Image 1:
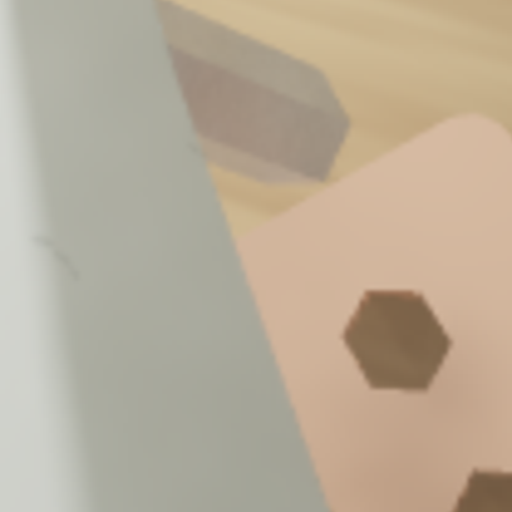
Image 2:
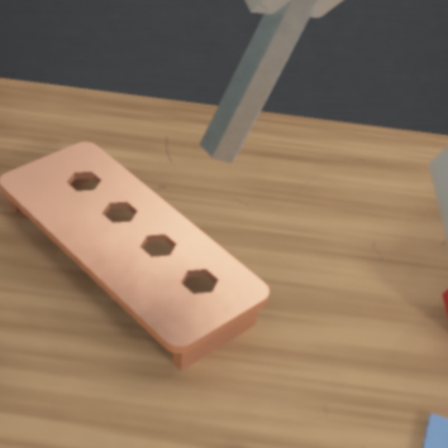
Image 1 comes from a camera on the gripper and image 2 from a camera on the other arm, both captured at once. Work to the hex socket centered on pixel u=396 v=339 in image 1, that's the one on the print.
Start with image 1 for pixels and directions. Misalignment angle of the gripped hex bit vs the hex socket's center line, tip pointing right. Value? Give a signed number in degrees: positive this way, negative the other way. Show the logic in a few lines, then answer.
Tip at (298, 128)
10 mm back along its center line: (220, 96)
If it were straight, that would be at (269, 85)
The difference has a component of 52.4 px left
At about 14.59 px/mm, that's 52.4 / 14.59 = 3.6 mm
Its back end leans asin(3.6 / 10) = 21° that way, so its tip points right
Answer: +21
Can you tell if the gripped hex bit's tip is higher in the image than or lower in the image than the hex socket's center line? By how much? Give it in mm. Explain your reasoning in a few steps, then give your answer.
Tip at (298, 128), hex socket at (396, 339)
Gap along the axis ≈ 44.4 mm
Pushed straight in, it lands at (394, 270)
Its miss has a component of 69.4 px up in the image
Scale that way ≈ 11.82 px/mm
Offset = 69.4 / 11.82 = 5.9 mm
Answer: Higher, 5.9 mm
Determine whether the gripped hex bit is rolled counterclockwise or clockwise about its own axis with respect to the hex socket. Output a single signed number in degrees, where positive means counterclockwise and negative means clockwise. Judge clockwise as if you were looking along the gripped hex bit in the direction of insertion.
-2
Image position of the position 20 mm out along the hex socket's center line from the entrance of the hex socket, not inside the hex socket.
(357, 290)
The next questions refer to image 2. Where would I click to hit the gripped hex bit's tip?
(217, 152)
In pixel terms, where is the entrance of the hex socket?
(199, 281)
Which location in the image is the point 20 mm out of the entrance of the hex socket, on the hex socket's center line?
(205, 220)
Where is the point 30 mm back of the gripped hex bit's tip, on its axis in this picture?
(278, 32)
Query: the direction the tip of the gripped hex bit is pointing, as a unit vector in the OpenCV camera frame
[-0.41, 0.80, 0.44]
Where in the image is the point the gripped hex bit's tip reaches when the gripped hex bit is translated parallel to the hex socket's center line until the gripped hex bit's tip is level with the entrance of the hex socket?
(203, 298)
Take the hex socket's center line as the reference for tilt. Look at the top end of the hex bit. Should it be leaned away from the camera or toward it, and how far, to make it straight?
Toward the camera, 9 degrees
